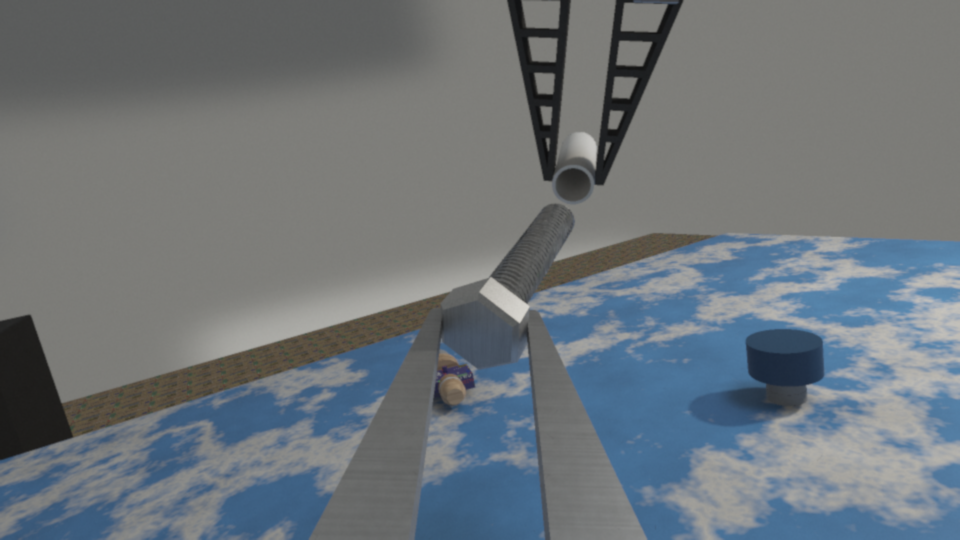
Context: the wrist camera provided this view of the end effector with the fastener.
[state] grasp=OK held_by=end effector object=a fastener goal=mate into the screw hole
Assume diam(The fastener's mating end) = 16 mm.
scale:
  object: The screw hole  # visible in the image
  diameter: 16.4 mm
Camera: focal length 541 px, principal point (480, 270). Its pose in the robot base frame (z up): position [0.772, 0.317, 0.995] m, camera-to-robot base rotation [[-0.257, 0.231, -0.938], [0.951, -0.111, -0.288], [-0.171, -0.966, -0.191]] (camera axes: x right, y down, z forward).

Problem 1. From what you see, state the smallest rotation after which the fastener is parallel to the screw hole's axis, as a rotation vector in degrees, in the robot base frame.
[3, 2, 10]
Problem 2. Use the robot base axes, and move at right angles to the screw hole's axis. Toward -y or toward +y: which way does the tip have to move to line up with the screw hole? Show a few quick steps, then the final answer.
Move to the right ≈ 4.1 mm, along [-0.09, 0.95, -0.31]
Move further from the camera ≈ -5.5 mm, along [-0.26, -0.32, -0.91]
y: 4.1 × 0.95 + -5.5 × -0.32 = 5.7 mm
Answer: +y
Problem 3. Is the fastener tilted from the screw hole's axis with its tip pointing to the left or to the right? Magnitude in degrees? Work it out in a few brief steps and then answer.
Tip at (557, 219)
50 mm back along its center line: (518, 275)
If it were straight, that would be at (545, 278)
The difference has a component of 27.1 px to the left
At about 2.88 px/mm, that's 27.1 / 2.88 = 9.4 mm
Its tail end leans asin(9.4 / 50) = 11° that way, so its tip points to the right
Answer: 11 deg right
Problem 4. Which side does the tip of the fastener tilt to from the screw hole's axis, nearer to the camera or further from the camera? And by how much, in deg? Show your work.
Tip at (557, 219)
50 mm back along its center line: (518, 275)
If it were straight, that would be at (545, 278)
The difference has a component of 3.1 px further from the camera
At about 2.47 px/mm, that's 3.1 / 2.47 = 1.3 mm
Its tail end leans asin(1.3 / 50) = 1° that way, so its tip points nearer to the camera
Answer: 1 deg nearer
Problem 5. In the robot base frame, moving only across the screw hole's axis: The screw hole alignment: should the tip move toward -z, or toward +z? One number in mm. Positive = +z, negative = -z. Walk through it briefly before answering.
Move to the right ≈ 4.1 mm, along [-0.09, 0.95, -0.31]
Move further from the camera ≈ -5.5 mm, along [-0.26, -0.32, -0.91]
z: 4.1 × -0.31 + -5.5 × -0.91 = 3.7 mm
Answer: +3.7
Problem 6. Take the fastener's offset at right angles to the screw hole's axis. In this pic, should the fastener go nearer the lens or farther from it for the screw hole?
Nearer
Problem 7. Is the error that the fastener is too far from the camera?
Yes
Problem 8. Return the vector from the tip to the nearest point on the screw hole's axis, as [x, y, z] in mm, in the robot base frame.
[1.1, 5.7, 3.8]
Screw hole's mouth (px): (572, 185)
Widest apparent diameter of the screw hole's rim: 36 px
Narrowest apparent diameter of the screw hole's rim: 33 px
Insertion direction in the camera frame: [0.20, -0.48, 0.85]
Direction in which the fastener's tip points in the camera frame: [0.38, -0.46, 0.80]
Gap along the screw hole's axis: 29.2 mm
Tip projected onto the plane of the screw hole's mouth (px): (562, 194)
